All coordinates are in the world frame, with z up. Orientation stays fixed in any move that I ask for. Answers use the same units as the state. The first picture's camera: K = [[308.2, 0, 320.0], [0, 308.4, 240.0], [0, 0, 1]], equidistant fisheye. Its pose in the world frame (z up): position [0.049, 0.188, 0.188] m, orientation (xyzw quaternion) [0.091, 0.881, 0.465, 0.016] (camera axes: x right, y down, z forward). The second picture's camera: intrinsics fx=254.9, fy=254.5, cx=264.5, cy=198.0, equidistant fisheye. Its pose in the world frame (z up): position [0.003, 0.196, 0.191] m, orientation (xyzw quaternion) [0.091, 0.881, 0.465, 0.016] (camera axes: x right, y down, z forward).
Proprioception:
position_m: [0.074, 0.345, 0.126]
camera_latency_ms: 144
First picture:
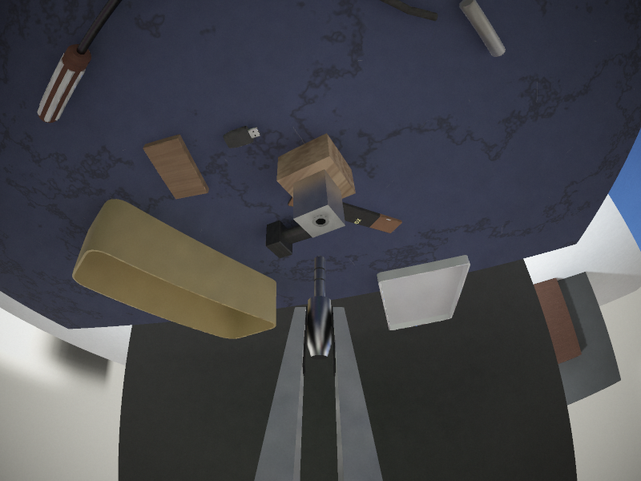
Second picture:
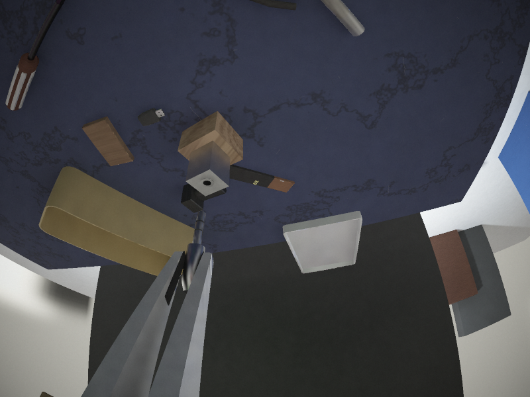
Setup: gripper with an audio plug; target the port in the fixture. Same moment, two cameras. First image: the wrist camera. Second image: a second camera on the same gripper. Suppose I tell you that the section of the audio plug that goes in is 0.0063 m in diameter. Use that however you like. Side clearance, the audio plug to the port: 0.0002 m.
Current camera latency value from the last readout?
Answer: 144 ms
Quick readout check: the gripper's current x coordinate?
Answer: 0.074
